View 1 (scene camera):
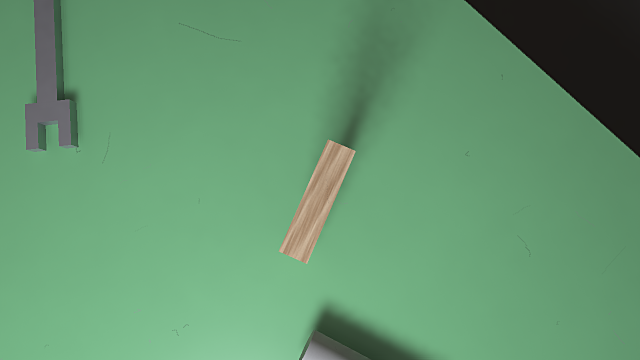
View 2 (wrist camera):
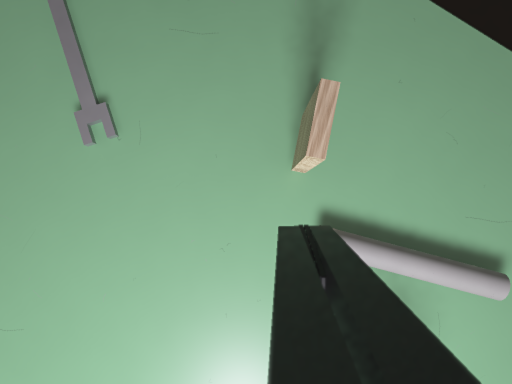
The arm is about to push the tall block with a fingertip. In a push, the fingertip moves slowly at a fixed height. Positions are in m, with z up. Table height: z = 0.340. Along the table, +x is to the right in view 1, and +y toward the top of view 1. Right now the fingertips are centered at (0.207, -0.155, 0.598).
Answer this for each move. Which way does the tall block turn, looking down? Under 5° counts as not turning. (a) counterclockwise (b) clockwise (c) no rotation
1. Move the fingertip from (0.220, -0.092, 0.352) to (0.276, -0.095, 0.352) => a
